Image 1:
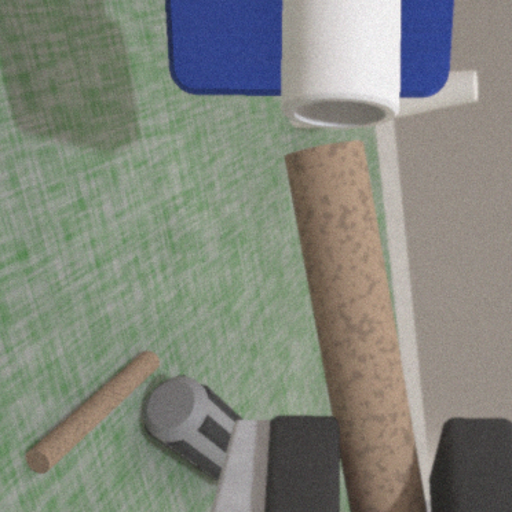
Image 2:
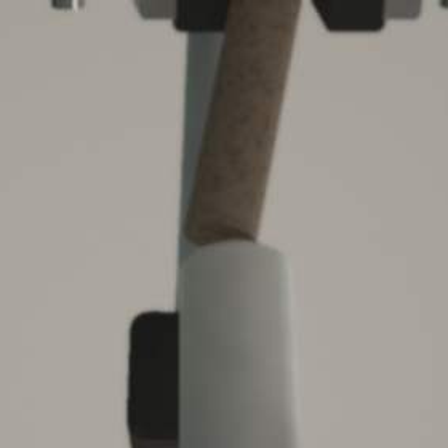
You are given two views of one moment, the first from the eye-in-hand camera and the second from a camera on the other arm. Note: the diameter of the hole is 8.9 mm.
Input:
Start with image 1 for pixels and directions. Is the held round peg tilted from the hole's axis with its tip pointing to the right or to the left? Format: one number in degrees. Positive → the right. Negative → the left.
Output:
-11
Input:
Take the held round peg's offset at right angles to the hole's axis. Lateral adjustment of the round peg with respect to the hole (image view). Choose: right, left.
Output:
Right
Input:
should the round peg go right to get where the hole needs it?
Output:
yes
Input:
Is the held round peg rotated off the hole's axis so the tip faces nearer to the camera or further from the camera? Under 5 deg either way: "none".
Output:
nearer
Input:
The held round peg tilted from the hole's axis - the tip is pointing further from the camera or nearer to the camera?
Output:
nearer
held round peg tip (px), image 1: (323,149)
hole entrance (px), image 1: (340,114)
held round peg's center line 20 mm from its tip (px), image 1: (359,350)
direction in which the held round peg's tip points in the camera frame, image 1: [-0.18, -0.98, -0.12]
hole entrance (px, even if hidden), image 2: (235,267)
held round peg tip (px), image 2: (219,238)
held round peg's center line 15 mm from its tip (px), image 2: (244,111)
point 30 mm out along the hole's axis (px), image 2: (229,36)
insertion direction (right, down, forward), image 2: [0.00, 0.93, -0.37]
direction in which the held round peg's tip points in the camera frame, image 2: [-0.19, 0.95, -0.25]
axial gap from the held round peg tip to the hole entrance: 3.4 mm
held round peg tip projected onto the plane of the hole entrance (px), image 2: (220,267)
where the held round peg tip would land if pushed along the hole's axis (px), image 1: (324,114)
